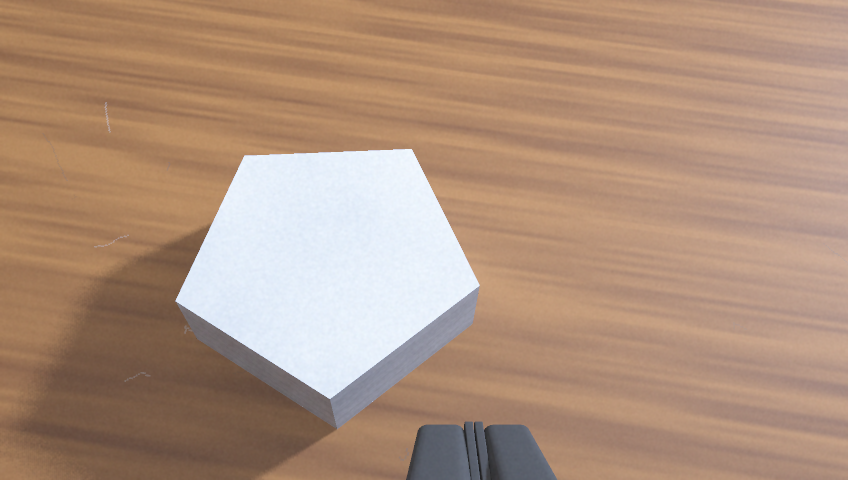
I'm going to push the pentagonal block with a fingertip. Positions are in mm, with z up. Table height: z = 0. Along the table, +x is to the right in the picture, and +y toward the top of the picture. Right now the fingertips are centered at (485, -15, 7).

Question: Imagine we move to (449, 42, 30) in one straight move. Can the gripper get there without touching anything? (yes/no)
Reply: no
